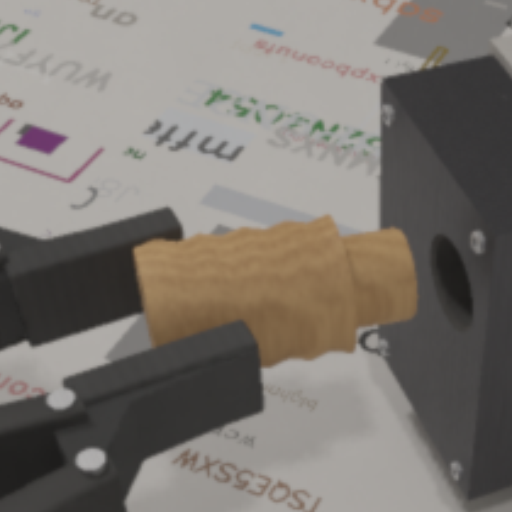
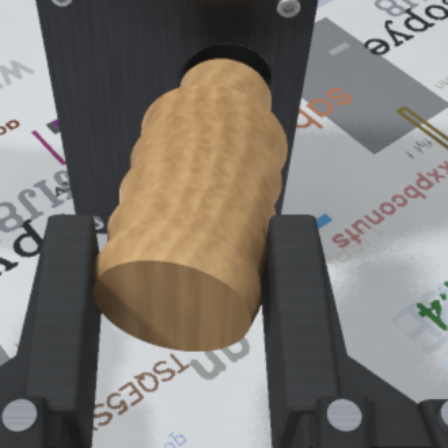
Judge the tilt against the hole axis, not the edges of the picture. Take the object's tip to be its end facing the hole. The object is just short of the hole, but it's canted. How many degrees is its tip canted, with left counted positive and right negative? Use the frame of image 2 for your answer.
-7°
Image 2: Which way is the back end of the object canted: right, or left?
It's canted left.
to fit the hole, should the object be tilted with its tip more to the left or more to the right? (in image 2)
left
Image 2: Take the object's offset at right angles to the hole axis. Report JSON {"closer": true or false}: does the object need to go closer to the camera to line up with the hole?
{"closer": false}
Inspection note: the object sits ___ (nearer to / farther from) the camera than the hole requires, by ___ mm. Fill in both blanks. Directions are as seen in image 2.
Nearer to, 6.3 mm
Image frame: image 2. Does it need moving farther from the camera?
Yes.
